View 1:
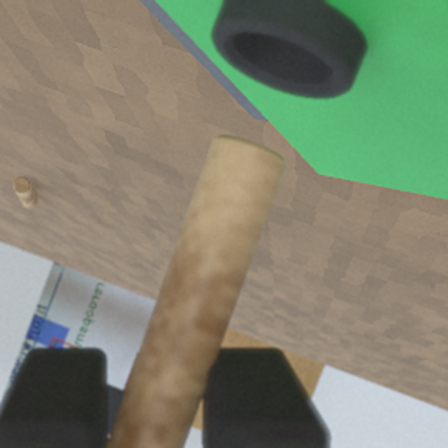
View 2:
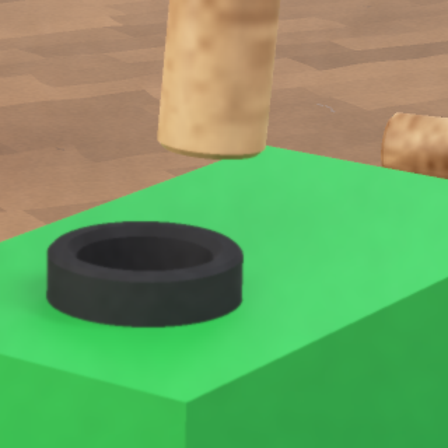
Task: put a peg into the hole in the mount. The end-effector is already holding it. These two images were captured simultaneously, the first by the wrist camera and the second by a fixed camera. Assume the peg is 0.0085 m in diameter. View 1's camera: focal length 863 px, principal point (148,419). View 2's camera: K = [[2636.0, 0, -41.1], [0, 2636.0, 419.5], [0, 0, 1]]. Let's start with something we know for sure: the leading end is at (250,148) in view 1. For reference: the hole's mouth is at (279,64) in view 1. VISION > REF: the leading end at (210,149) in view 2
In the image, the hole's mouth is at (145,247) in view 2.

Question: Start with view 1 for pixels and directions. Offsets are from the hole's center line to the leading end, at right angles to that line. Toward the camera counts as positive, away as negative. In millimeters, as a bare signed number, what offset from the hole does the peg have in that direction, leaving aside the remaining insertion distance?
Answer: -5.4

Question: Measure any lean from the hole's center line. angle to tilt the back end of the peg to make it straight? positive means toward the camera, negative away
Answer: +5°

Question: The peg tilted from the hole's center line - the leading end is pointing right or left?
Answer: Left
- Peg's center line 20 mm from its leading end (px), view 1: (188,323)
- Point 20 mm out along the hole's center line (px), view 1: (207,249)
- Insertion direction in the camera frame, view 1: [0.36, -0.93, -0.05]
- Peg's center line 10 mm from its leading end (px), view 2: (222,22)
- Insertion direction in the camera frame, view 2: [0.01, 0.93, 0.36]
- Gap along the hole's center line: 7.4 mm
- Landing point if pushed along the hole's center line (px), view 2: (208,240)
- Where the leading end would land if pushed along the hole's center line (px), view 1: (276,83)

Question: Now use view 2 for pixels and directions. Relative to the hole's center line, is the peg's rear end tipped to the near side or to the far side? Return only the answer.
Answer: Far side

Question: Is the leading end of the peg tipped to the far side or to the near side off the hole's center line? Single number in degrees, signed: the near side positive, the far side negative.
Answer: +4
